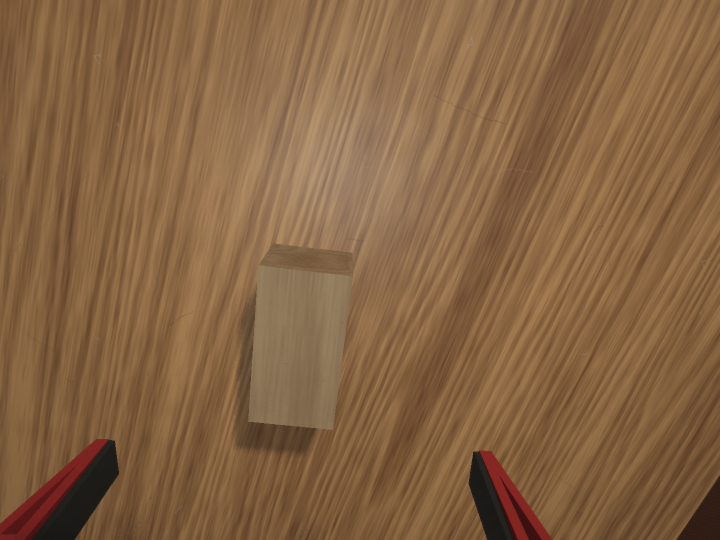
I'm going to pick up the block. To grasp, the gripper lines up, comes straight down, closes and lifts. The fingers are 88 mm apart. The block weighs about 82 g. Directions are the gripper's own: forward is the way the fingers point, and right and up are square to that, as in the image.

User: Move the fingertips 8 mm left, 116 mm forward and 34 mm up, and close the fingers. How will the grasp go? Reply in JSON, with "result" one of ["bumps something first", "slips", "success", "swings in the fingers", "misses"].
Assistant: {"result": "misses"}

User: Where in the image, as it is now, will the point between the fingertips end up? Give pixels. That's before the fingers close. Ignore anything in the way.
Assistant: (307, 229)
